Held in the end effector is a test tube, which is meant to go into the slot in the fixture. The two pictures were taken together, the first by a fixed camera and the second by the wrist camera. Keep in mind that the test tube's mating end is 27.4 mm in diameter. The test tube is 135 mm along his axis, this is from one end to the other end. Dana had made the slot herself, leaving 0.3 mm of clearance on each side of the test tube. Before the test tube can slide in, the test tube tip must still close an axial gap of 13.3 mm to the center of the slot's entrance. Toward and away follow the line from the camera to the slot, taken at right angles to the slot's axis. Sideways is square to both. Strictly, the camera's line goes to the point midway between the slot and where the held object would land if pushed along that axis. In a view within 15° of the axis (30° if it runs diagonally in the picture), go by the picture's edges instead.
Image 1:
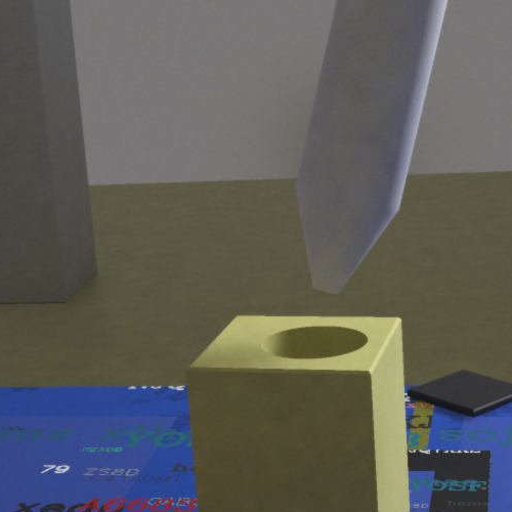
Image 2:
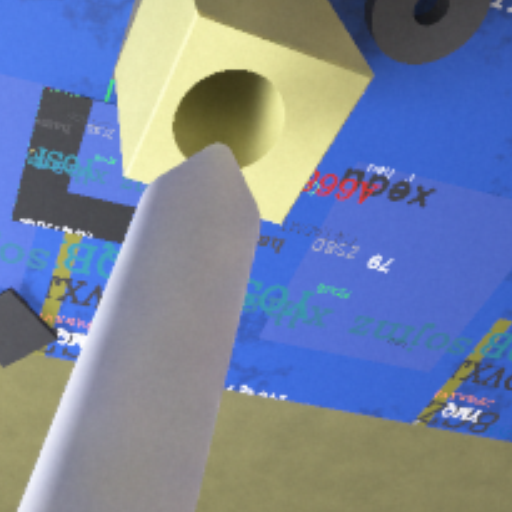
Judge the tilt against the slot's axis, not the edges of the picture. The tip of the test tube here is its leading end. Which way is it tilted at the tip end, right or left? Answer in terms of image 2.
right
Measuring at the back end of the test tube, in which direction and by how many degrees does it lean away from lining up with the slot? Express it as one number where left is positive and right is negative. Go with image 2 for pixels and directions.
+18°
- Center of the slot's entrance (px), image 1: x=314, y=341
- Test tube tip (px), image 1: x=325, y=290
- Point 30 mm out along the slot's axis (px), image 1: x=307, y=230
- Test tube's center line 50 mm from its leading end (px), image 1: x=368, y=101
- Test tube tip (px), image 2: x=218, y=155
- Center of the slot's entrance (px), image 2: x=228, y=123
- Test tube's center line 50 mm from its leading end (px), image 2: x=174, y=296
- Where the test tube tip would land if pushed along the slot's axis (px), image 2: x=211, y=129
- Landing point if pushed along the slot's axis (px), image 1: x=328, y=338
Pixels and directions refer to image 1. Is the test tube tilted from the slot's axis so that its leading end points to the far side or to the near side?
Near side
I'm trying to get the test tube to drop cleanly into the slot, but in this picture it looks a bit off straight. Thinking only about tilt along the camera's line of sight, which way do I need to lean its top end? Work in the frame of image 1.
Toward the camera
